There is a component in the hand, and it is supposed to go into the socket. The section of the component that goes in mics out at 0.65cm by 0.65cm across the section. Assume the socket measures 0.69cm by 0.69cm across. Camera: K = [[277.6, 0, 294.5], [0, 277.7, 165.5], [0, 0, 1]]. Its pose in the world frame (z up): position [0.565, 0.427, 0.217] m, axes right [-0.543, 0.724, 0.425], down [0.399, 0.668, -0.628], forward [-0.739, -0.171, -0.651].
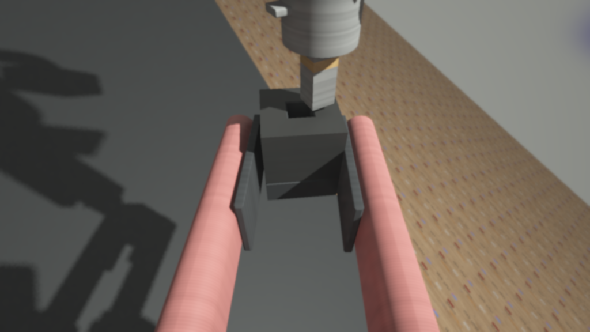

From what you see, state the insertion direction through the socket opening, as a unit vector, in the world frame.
[-0.27, 0.33, -0.91]

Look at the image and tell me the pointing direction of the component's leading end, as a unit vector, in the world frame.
[-0.28, 0.34, -0.90]

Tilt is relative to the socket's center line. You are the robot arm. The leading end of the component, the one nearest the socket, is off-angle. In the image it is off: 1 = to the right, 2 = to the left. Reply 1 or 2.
1

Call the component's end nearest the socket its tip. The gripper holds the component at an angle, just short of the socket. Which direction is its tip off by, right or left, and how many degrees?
Right, 1.6 degrees

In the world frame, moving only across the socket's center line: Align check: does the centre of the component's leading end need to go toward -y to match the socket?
yes

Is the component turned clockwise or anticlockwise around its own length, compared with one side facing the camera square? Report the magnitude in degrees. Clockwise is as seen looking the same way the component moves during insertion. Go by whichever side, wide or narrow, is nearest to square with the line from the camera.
anticlockwise, 32.2 degrees

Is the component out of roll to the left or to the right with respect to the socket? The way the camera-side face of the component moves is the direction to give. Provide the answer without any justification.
right
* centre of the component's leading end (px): (316, 101)
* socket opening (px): (299, 109)
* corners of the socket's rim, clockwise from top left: (286, 102), (310, 101), (314, 116), (288, 117)
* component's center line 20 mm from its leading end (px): (320, 20)
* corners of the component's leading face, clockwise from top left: (300, 98), (321, 91), (334, 103), (312, 111)
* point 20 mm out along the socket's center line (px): (301, 31)
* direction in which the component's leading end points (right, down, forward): [0.02, 0.68, 0.73]
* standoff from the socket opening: 2 mm
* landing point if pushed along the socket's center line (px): (316, 107)
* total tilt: 1.6 degrees
